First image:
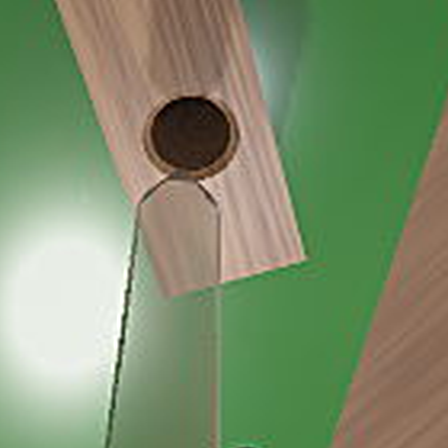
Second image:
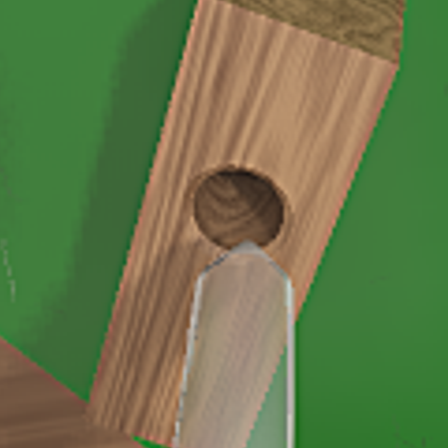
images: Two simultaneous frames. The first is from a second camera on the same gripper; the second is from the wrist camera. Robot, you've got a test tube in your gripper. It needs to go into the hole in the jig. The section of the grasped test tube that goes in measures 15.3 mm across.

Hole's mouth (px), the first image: (191, 137)
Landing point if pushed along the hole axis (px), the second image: (257, 213)
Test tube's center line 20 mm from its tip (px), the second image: (242, 318)
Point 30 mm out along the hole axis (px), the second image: (206, 312)
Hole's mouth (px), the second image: (236, 216)
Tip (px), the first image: (180, 177)
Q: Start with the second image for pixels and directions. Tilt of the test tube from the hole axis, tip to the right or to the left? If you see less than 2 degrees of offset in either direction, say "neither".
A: Left
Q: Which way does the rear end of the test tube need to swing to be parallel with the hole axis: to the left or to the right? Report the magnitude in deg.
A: 6 degrees left
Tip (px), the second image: (247, 251)
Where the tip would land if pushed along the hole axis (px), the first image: (178, 150)
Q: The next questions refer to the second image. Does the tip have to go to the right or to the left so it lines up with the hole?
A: Left
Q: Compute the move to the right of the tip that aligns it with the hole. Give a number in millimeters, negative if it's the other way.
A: -3.4
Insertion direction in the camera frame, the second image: [0.11, -0.60, 0.79]
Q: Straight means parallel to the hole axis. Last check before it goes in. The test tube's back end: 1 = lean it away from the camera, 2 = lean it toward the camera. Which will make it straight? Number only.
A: 1
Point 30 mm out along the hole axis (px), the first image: (200, 208)
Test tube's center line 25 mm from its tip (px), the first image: (175, 252)
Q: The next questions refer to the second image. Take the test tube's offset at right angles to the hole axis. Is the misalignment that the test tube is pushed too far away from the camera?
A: No
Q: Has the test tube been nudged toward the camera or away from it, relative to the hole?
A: Toward it
